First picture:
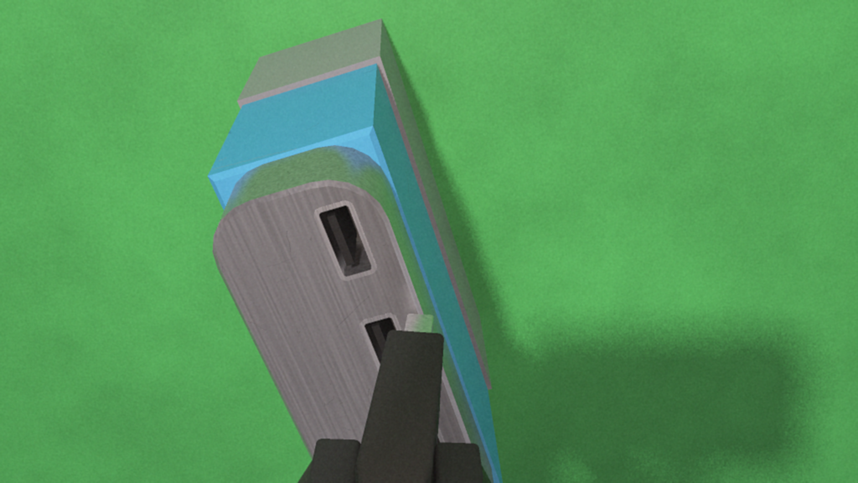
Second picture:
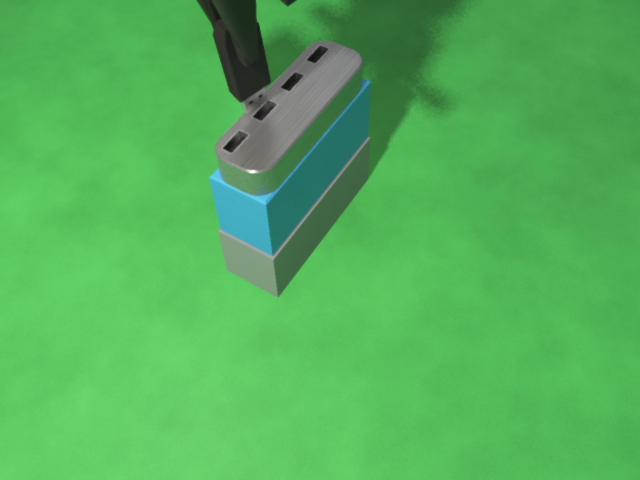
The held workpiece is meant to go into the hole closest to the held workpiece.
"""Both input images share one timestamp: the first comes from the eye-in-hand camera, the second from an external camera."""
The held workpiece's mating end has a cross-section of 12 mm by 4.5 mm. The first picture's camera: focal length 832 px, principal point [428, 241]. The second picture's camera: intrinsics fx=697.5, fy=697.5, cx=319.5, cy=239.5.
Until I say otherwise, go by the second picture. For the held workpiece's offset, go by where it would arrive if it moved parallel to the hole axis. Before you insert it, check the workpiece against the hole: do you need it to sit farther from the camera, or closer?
Closer
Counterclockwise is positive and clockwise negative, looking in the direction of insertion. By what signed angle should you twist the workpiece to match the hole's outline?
+20°
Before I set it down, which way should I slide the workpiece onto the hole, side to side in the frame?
Right
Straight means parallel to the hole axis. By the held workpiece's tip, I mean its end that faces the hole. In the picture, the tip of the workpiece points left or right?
right
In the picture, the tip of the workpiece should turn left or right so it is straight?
left
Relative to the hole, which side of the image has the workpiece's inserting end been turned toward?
Right
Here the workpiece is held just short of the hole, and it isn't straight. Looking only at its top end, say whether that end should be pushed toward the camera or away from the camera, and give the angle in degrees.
Away from the camera, 10°
